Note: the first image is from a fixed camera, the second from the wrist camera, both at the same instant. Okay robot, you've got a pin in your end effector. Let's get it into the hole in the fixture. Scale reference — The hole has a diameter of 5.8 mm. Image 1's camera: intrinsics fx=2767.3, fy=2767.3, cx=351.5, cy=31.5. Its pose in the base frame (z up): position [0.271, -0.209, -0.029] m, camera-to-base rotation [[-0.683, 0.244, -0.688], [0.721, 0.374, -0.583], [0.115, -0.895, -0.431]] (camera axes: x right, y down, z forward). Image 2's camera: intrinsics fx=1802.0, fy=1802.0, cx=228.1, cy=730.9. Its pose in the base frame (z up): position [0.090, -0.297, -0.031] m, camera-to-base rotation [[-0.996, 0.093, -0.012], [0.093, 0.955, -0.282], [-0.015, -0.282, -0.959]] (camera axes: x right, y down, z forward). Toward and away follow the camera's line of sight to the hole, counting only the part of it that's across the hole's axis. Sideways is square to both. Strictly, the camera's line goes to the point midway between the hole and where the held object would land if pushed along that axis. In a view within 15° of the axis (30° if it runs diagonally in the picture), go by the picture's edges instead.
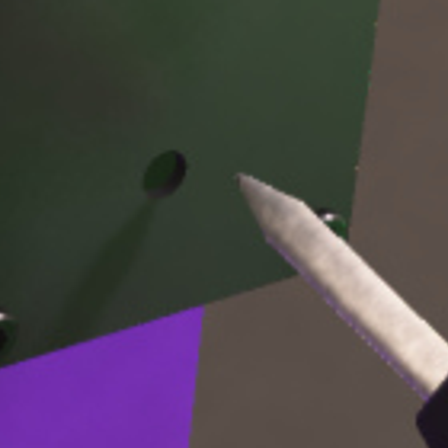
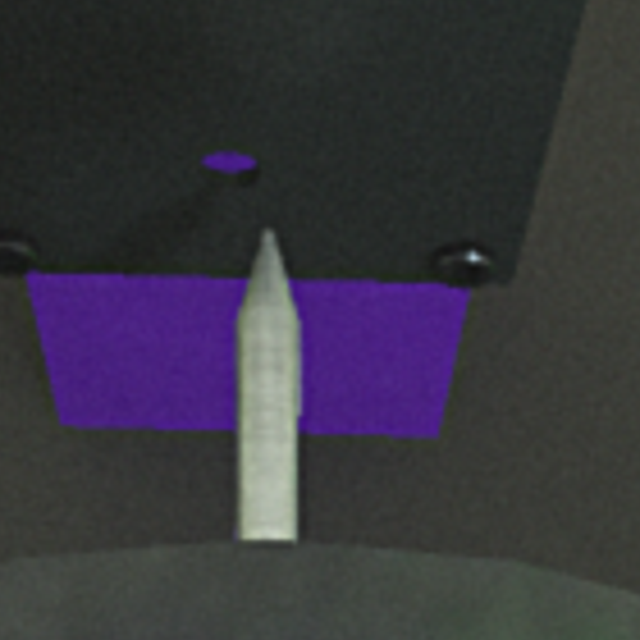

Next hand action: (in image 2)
Tilt the pin's back end 11 degrees towards the camera, pivoting on its leading end. Shift the pin 4 mm left and 3 mm away from the camera. Then guide it straight in.
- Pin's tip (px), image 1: [239, 176]
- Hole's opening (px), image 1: [164, 175]
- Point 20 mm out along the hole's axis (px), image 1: [277, 260]
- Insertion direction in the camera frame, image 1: [-0.63, -0.40, 0.67]
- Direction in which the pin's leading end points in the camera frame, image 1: [-0.61, -0.56, 0.56]
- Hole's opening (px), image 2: [228, 171]
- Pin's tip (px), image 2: [268, 231]
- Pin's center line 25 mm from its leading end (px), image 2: [266, 511]
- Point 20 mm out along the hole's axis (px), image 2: [219, 370]
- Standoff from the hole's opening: 8 mm
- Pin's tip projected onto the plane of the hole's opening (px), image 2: [271, 154]
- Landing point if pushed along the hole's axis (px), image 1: [195, 144]
